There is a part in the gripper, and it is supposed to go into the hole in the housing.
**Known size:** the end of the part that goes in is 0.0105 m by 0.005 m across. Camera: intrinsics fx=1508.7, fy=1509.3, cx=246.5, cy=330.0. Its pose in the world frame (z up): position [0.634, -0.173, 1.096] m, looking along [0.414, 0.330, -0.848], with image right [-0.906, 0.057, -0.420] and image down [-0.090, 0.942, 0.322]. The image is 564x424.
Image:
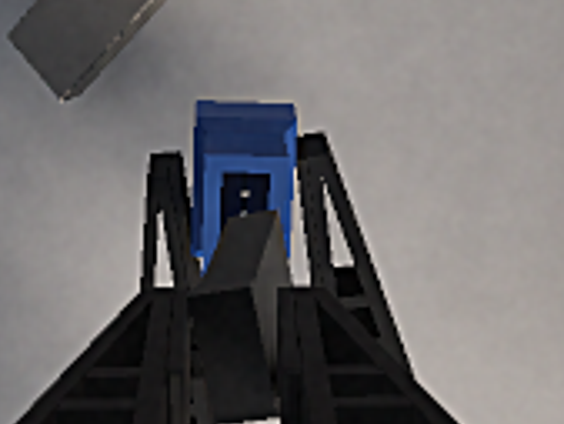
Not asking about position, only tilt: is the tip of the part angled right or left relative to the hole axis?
Right

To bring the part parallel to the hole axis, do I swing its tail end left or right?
Right

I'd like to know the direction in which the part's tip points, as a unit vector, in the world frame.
[0.32, -0.02, -0.95]

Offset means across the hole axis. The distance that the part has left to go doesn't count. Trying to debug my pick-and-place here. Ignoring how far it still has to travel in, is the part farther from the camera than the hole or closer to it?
Closer

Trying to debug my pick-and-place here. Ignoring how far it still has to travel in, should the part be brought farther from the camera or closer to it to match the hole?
Farther

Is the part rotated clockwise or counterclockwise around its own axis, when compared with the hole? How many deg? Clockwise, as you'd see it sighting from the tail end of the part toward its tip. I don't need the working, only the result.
14° counterclockwise

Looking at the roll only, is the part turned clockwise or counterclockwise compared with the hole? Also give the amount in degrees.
14° counterclockwise

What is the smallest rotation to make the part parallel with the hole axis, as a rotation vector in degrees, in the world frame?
[0, -7, 0]

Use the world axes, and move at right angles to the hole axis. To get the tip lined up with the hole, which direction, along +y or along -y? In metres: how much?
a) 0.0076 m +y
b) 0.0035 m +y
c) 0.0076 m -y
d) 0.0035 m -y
b

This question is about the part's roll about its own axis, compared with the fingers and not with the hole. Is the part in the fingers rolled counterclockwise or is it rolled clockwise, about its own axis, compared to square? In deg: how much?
11° counterclockwise

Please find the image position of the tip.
[263, 262]

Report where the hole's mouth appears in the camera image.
[244, 218]

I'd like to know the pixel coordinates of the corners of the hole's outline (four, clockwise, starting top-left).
[221, 171], [270, 173], [266, 264], [218, 263]

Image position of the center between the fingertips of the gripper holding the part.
[233, 332]

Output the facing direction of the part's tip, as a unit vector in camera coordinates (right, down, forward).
[0.11, -0.36, 0.93]

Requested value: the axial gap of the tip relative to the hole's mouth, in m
0.0274

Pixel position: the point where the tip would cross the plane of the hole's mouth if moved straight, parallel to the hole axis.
[258, 188]

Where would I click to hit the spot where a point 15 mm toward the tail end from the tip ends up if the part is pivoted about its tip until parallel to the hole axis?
[267, 314]

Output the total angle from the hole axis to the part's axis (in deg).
7
